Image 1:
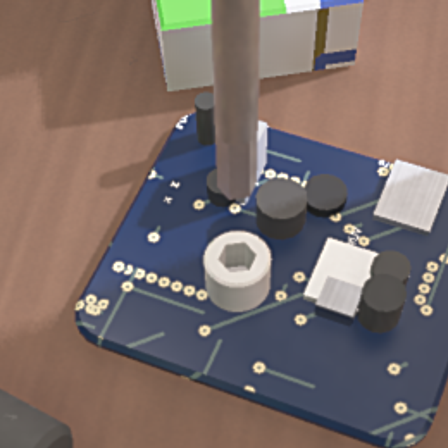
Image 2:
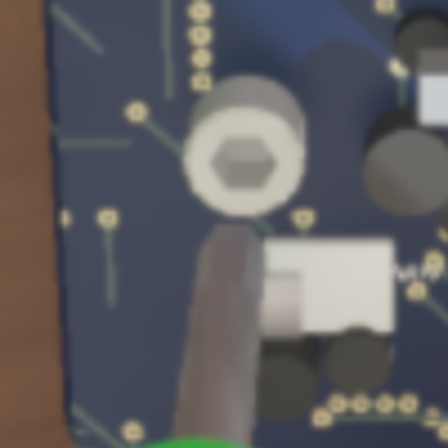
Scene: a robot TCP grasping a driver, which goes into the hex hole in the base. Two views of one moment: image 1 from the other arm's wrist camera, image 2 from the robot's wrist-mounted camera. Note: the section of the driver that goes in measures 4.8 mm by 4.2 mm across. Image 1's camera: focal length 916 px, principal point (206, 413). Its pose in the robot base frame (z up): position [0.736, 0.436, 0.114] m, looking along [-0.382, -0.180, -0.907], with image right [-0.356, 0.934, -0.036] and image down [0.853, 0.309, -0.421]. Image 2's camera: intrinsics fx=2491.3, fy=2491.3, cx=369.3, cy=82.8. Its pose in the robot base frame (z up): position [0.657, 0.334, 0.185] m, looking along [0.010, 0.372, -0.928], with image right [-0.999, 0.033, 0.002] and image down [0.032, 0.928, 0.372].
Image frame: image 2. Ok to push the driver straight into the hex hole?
Yes. It's lined up and straight, so push it straight in.
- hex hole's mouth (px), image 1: (237, 257)
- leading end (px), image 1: (237, 186)
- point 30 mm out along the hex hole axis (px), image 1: (235, 95)
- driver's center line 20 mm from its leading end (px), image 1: (235, 59)
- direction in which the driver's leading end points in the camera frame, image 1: [0.04, 0.42, 0.91]
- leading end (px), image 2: (233, 249)
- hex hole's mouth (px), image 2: (243, 163)
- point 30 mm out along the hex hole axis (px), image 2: (223, 347)
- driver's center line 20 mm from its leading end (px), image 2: (217, 385)
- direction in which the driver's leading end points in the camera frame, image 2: [0.00, -0.37, 0.93]
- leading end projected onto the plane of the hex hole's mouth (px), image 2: (243, 164)
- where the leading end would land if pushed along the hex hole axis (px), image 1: (237, 257)
